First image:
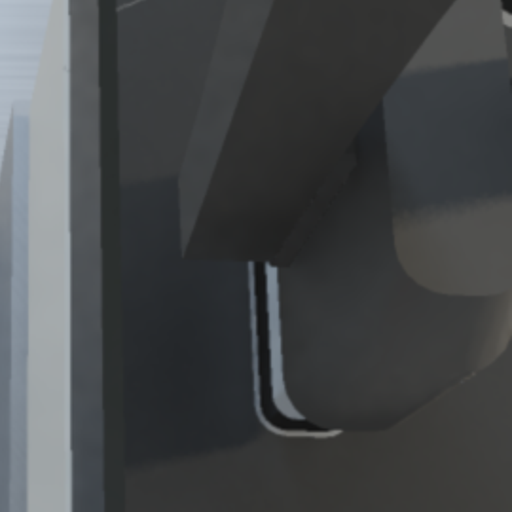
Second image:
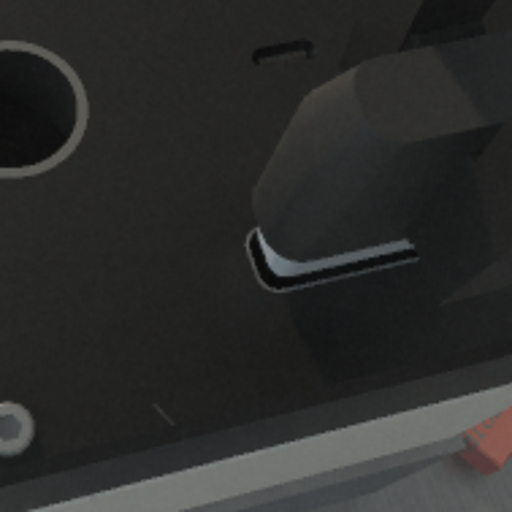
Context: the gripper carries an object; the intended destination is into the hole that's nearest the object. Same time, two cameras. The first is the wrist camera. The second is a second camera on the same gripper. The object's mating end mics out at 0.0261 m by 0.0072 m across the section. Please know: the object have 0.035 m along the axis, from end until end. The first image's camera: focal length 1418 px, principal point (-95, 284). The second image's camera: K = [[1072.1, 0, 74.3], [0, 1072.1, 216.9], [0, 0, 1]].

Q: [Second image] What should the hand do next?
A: It's lined up and straight, so slide it straight in.
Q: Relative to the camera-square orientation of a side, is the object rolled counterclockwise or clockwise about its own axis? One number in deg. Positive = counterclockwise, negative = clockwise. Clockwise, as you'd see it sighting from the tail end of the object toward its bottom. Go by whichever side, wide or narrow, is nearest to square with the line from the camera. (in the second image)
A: -33
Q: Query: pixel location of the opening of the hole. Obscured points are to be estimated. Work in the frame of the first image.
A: (297, 289)
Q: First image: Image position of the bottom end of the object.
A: (306, 278)
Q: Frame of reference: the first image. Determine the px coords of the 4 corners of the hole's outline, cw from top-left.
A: (247, 155), (331, 157), (349, 433), (260, 430)
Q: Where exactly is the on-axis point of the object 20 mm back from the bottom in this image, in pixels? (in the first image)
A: (377, 195)
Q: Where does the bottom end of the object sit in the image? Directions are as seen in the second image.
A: (365, 228)
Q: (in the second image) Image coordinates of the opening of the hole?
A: (357, 238)
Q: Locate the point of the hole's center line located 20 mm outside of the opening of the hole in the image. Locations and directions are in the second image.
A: (418, 166)
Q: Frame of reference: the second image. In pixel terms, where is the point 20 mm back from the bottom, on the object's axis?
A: (429, 153)
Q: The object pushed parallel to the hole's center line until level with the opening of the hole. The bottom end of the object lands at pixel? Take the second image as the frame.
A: (357, 239)
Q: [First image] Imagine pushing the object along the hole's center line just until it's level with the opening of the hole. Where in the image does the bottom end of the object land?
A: (297, 289)
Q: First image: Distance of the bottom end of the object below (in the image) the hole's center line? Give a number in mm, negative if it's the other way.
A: 0
